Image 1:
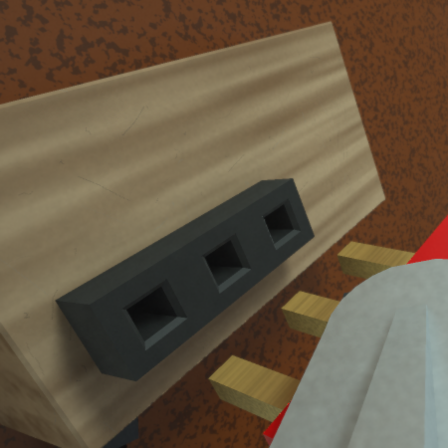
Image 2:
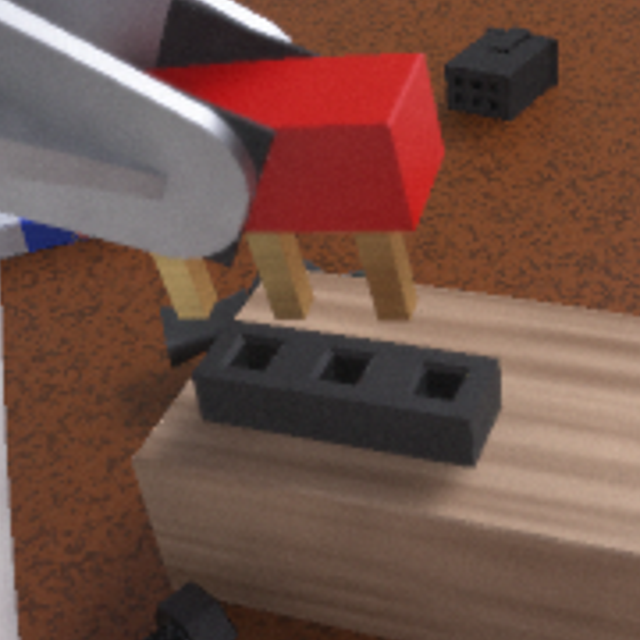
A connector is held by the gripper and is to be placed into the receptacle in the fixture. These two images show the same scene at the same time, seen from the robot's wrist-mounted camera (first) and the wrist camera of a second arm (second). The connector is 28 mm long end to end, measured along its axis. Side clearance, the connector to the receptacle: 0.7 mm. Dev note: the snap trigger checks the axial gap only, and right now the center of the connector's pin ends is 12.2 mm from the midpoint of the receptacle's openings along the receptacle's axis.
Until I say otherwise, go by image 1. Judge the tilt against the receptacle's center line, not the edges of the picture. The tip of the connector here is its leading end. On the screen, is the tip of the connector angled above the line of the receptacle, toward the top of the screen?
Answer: Yes

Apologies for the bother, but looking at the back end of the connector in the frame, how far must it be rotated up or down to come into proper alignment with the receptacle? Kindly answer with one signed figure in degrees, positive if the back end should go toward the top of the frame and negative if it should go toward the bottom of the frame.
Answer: +8°

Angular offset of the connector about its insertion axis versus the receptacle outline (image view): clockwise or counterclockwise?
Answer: counterclockwise

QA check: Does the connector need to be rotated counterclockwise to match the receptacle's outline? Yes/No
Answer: No

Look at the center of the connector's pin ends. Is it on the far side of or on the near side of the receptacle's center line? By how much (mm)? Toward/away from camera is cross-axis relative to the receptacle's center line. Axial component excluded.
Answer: 2 mm to the far side

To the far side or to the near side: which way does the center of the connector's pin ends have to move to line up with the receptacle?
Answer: Near side
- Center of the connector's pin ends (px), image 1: (294, 309)
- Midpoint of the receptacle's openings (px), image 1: (227, 262)
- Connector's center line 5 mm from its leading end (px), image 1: (322, 317)
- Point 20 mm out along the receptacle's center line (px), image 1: (333, 267)
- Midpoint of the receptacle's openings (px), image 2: (343, 365)
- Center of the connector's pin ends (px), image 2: (294, 308)
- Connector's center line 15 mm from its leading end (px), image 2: (259, 201)
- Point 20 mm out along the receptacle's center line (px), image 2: (322, 223)
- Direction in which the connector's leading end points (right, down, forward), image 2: [0.19, 0.64, 0.74]
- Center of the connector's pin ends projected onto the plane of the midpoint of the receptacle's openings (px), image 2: (309, 393)
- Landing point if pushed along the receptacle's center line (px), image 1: (233, 303)
